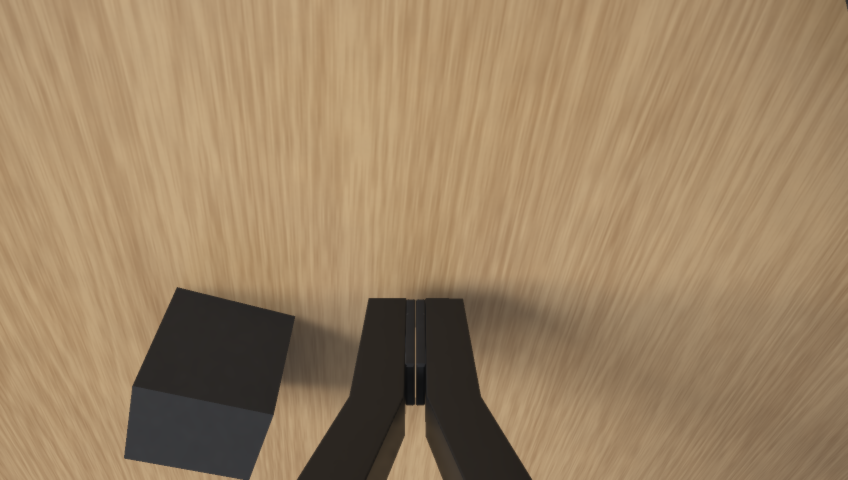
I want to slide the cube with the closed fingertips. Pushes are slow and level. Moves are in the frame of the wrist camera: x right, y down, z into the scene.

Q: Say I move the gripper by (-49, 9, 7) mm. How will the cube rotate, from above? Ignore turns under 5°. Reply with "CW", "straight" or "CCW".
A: CCW
